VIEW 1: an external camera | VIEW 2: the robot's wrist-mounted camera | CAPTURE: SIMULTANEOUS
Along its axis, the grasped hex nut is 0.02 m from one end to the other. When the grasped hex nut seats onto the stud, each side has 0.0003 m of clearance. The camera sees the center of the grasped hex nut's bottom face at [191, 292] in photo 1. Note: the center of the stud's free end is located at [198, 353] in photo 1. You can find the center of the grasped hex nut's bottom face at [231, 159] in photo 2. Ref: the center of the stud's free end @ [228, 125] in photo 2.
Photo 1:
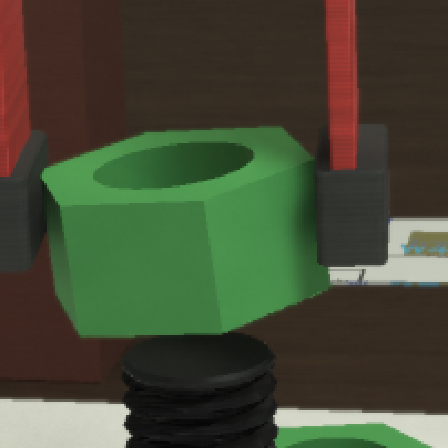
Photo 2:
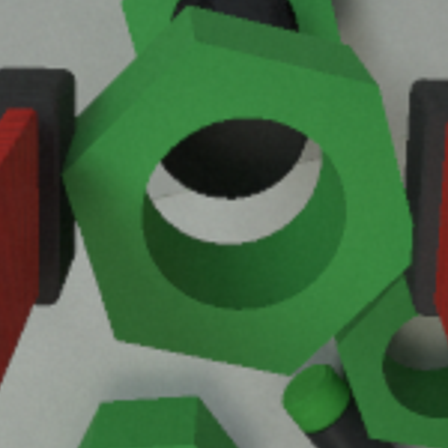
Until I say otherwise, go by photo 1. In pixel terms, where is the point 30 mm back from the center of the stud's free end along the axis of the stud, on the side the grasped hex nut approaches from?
[189, 164]
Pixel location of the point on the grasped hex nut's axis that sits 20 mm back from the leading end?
[173, 167]
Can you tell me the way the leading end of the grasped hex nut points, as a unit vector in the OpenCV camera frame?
[0.13, 0.96, 0.24]
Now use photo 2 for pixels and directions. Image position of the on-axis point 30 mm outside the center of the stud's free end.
[223, 200]
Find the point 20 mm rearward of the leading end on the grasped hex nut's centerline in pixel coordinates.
[244, 214]
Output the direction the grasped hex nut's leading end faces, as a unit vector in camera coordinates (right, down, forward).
[-0.08, -0.25, 0.97]
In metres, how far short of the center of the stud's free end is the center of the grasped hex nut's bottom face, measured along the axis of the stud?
0.009 m
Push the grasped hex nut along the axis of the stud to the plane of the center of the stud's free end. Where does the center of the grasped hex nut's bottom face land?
[232, 138]
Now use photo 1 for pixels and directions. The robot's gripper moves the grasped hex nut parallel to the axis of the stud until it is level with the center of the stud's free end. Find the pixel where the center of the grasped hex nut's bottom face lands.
[194, 349]
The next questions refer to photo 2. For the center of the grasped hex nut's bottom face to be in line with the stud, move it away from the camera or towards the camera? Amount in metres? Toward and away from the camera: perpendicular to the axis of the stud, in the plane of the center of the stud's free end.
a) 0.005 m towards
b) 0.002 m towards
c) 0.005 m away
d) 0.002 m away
b
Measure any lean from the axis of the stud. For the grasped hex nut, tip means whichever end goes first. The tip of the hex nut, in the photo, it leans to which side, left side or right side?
left
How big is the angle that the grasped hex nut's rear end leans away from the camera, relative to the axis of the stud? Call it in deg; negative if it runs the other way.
0.0
